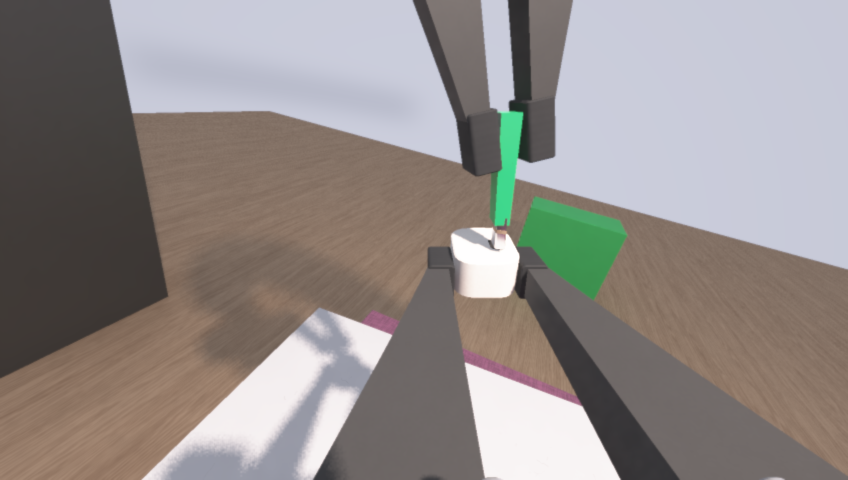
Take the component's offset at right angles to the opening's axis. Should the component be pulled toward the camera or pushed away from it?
pushed
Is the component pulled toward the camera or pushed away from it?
pulled
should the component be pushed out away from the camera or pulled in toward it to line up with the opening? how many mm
pushed out away from the camera, 4 mm
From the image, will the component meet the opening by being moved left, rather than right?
Yes
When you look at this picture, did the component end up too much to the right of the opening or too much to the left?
right
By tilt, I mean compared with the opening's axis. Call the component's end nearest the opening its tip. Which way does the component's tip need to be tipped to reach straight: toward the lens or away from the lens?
Away from the lens, by 2°.
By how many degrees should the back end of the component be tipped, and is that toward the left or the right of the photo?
2°, toward the right.
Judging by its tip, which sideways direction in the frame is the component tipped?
Right
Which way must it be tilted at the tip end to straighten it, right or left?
left
